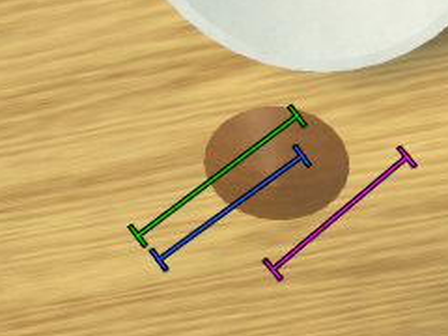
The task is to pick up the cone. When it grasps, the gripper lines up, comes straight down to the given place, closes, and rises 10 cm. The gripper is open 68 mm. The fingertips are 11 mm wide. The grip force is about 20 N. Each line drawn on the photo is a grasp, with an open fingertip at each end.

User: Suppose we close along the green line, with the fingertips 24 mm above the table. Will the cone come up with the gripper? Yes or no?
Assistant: No
